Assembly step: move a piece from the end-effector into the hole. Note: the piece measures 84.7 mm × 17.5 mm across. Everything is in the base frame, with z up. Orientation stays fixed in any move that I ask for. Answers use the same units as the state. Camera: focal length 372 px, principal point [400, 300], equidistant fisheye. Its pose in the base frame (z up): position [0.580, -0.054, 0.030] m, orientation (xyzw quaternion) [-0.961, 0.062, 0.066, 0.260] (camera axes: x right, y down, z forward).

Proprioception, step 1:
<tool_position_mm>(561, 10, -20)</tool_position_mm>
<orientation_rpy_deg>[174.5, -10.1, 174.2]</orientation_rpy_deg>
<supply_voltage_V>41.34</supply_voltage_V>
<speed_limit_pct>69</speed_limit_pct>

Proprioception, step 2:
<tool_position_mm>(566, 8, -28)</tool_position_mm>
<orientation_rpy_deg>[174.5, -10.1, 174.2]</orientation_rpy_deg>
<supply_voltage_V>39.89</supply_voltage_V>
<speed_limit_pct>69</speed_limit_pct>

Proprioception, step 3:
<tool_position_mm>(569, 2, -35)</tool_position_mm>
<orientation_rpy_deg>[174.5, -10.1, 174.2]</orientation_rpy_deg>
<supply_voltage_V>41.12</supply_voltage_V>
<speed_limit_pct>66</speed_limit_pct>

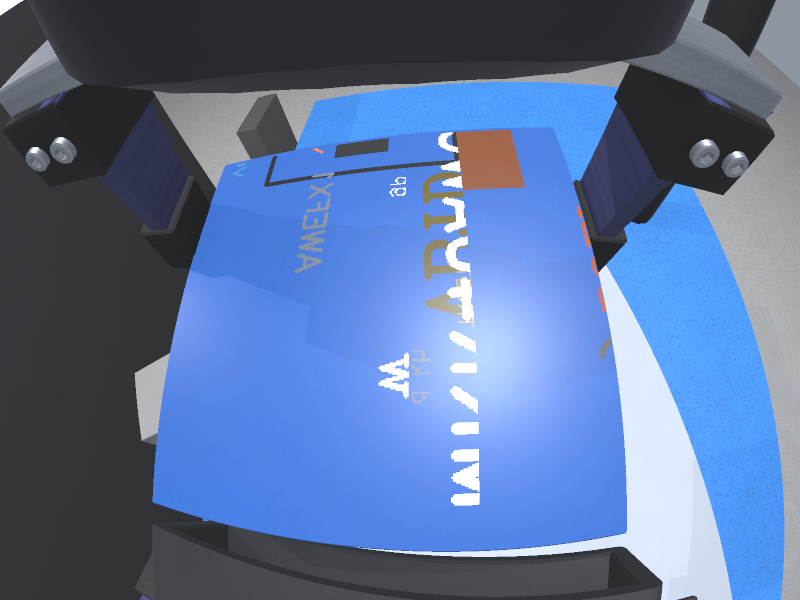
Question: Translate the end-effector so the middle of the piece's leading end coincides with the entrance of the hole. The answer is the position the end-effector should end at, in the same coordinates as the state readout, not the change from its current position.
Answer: (568, -4, -36)
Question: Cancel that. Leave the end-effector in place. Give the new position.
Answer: (569, 2, -35)
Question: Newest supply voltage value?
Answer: 41.12 V
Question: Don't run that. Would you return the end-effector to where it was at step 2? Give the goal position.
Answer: (566, 8, -28)
